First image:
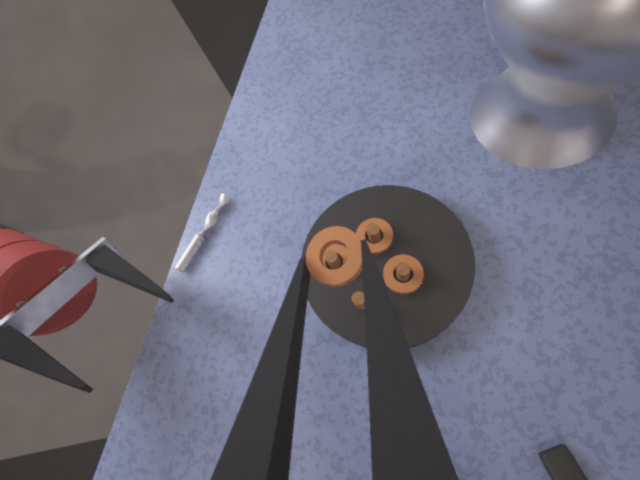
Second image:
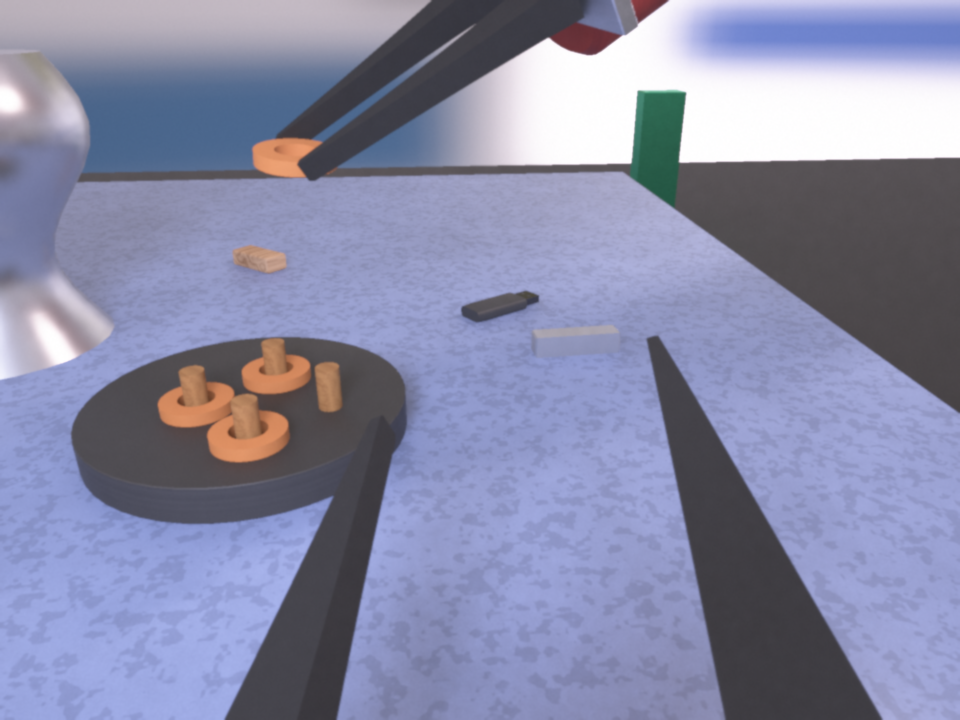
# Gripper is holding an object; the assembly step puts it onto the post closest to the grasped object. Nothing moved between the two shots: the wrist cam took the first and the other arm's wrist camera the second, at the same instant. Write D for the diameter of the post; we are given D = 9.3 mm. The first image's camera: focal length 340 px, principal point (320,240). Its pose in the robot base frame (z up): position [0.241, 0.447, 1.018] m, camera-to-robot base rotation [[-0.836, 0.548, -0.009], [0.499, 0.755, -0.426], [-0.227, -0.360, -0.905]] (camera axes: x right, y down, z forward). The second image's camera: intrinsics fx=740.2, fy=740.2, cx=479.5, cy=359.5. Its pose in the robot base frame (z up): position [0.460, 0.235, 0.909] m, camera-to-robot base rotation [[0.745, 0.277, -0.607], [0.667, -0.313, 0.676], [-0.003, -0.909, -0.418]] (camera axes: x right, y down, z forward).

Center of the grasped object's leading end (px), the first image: (337,257)
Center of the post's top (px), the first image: (358,297)
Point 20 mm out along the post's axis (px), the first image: (354,291)
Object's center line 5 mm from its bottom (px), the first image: (333,254)
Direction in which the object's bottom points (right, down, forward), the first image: [0.35, 0.29, 0.89]
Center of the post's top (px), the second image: (326,367)
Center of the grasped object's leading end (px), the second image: (296,165)
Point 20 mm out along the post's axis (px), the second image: (322,319)
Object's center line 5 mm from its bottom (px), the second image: (295,150)
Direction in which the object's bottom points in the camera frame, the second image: [-0.09, 0.85, 0.51]
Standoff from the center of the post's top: 78.4 mm
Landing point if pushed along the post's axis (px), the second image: (317,368)
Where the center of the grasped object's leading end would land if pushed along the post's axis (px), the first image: (357,292)

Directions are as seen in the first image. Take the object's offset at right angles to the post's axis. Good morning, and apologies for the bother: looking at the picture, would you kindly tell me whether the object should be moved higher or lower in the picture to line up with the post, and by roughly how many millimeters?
Lower, by 3.6 mm

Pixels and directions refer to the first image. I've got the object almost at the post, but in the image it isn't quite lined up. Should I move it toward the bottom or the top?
bottom

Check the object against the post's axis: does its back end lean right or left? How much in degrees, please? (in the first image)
Left, 8°

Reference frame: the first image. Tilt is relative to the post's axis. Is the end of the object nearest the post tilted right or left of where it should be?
right

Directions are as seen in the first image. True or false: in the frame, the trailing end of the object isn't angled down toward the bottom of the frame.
False

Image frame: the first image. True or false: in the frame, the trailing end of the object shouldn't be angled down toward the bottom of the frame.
True

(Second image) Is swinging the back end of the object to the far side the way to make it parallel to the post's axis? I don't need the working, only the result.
Yes

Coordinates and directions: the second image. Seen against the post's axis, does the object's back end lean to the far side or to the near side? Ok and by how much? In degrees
Near side, 7°
